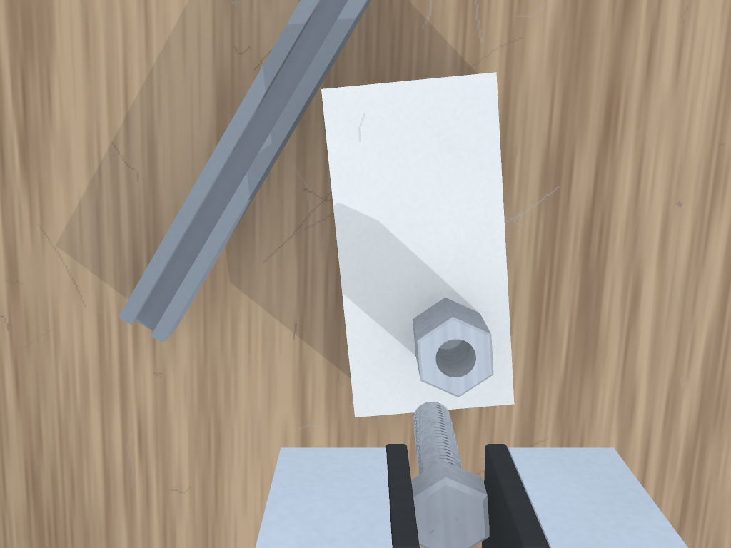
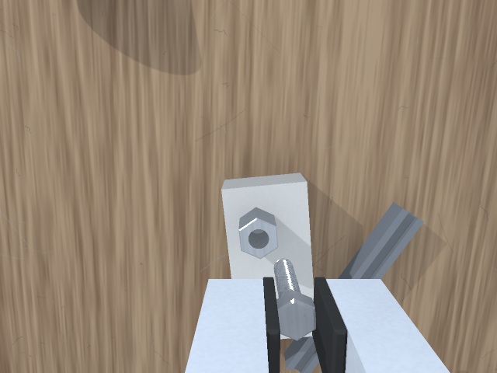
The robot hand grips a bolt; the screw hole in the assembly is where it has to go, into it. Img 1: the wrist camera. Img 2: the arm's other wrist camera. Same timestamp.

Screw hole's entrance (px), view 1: [455, 358]
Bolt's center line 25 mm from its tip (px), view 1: [449, 521]
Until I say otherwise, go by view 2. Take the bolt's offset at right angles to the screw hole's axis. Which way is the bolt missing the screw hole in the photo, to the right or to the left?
It's missing it to the right.
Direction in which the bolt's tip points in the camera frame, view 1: [0.02, -0.21, 0.98]
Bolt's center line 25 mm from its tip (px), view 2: [295, 321]
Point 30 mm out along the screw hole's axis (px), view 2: [261, 282]
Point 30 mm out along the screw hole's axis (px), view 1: [483, 438]
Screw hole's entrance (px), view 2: [258, 239]
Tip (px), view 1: [431, 418]
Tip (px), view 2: [283, 267]
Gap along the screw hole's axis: 23 mm
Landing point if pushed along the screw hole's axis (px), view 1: [420, 361]
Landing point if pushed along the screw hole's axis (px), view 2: [276, 237]
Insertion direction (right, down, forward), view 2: [-0.01, -0.21, 0.98]
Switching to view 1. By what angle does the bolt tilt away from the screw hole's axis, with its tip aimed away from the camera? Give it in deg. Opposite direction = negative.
0.2
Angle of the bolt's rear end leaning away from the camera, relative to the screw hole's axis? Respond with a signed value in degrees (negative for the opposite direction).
-0.2
